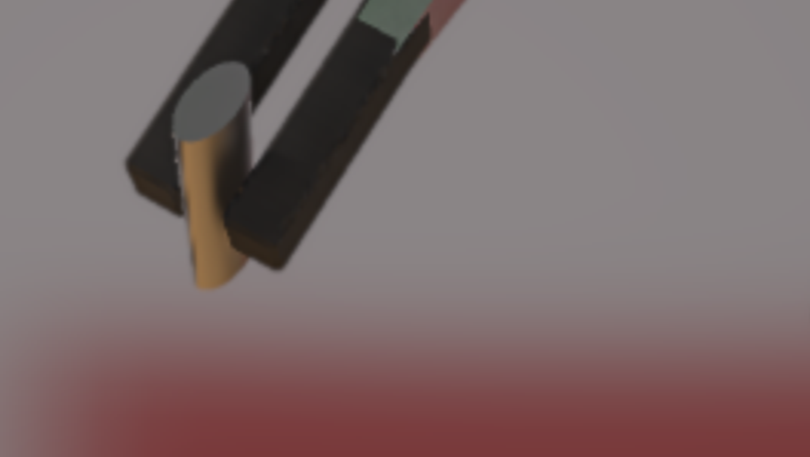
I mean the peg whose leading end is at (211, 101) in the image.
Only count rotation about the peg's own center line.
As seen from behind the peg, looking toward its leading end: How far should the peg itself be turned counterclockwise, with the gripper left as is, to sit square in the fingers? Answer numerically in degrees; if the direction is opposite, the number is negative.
-5

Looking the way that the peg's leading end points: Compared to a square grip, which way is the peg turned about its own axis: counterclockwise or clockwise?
Counterclockwise

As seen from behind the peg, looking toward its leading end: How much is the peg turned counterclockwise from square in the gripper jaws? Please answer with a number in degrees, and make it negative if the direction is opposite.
5
